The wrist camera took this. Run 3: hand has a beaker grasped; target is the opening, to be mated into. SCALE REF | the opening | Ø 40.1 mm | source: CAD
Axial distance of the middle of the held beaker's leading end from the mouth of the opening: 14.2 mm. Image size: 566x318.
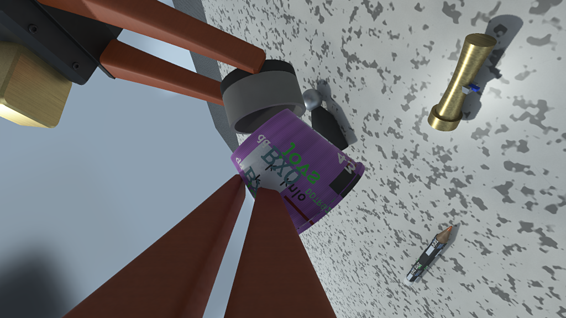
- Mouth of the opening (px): (268, 120)
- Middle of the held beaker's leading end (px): (259, 134)
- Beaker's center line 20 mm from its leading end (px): (287, 165)
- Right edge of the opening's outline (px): (301, 111)
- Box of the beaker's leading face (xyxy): [230, 108, 288, 158]
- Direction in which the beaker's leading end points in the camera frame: [-0.65, -0.76, 0.01]
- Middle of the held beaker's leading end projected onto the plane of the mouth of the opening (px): (252, 106)
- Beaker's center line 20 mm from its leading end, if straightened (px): (270, 174)

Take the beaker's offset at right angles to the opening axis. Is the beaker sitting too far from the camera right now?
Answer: No

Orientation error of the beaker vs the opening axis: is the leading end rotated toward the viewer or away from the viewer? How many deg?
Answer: 8° toward

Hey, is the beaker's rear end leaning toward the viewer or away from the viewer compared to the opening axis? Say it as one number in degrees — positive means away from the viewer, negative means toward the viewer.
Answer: 8

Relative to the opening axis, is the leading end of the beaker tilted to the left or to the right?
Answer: Left
